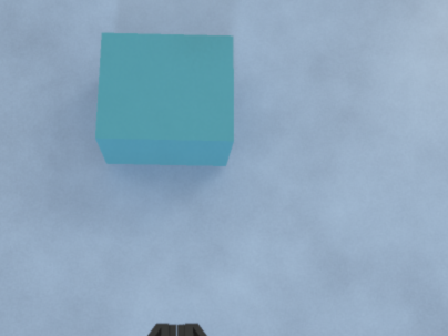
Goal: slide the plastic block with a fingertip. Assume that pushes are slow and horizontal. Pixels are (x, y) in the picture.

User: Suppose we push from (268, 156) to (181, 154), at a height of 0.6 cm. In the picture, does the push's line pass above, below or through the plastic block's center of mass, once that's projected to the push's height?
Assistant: Below it

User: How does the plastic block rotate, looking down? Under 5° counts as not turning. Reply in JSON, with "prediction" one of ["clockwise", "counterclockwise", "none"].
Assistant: {"prediction": "clockwise"}
